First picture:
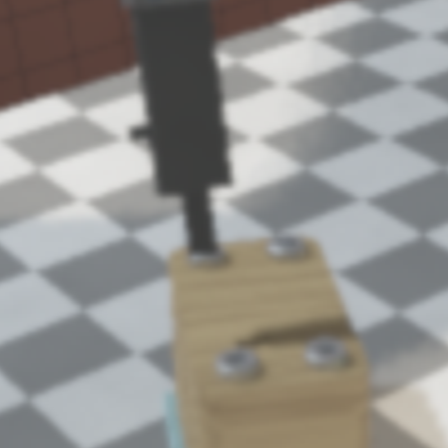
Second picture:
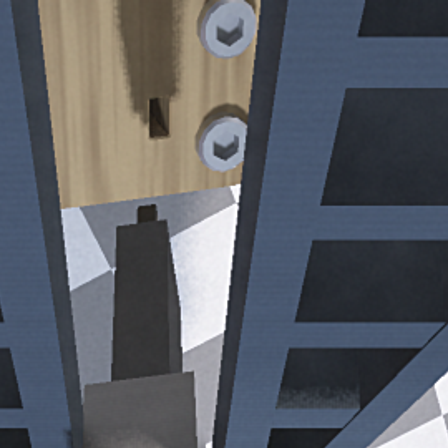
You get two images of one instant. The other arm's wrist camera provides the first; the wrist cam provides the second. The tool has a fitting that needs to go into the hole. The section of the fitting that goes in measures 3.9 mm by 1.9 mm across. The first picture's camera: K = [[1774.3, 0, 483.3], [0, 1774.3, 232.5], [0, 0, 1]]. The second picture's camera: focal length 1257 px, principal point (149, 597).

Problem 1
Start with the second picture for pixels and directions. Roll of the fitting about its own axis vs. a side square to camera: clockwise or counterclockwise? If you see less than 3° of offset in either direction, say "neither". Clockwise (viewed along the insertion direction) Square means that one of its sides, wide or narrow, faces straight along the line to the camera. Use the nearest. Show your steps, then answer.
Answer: Across its tip, its midline runs from (140, 223) to (158, 220)
Square to the camera, that would run from (140, 221) to (159, 221)
So it's rolled about 9° counterclockwise
Answer: Counterclockwise
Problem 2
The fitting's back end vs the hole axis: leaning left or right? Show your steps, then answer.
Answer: Tip at (149, 221)
30 mm back along its center line: (149, 400)
If it were straight, that would be at (248, 375)
The difference has a component of 95.0 px left
At about 11.34 px/mm, that's 95.0 / 11.34 = 8.4 mm
Its back end leans asin(8.4 / 30) = 16° that way, so its tip points right
Answer: Left
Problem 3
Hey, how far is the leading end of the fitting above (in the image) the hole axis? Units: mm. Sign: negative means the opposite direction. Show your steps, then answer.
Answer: Tip at (149, 221), hole at (159, 118)
Gap along the axis ≈ 11.7 mm
Pushed straight in, it lands at (119, 174)
Its miss has a component of 51.6 px down in the image
Scale that way ≈ 9.14 px/mm
Offset = 51.6 / 9.14 = 5.6 mm
Answer: -5.6
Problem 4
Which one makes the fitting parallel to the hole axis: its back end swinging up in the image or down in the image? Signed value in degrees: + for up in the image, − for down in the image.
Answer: +3
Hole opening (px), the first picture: (252, 341)
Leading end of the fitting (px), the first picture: (203, 254)
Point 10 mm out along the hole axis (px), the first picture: (250, 277)
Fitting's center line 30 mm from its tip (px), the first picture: (174, 34)
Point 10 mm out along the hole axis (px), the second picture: (188, 155)
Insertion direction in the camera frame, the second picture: [-0.28, -0.65, 0.71]
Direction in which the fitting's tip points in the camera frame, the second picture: [0.00, -0.72, 0.70]
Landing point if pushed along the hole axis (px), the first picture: (207, 329)
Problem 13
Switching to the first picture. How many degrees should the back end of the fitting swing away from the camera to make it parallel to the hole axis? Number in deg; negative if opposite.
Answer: -16
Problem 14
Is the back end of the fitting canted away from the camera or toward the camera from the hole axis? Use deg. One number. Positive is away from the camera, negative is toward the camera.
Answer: +16
